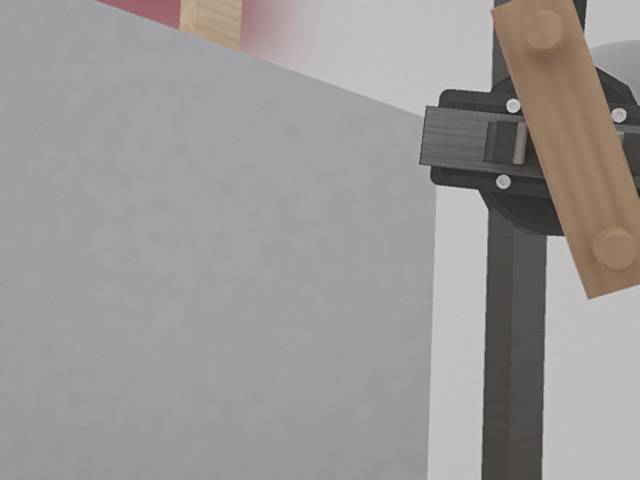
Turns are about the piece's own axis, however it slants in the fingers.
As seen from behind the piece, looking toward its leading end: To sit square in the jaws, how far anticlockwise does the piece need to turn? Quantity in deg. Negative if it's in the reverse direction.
26
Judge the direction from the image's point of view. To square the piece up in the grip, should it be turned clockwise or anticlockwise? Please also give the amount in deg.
Clockwise, 26°
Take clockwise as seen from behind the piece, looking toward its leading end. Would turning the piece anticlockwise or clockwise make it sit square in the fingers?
Anticlockwise
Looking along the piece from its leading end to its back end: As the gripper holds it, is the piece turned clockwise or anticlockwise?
Anticlockwise
